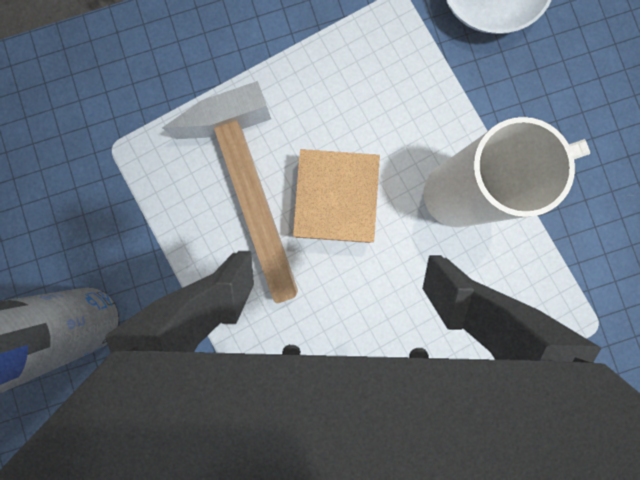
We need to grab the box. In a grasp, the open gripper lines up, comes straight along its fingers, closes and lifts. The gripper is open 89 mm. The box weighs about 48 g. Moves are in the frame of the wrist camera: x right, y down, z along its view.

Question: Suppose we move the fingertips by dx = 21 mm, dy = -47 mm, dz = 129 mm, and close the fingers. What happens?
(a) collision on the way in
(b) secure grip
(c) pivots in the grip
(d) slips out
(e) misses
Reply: a
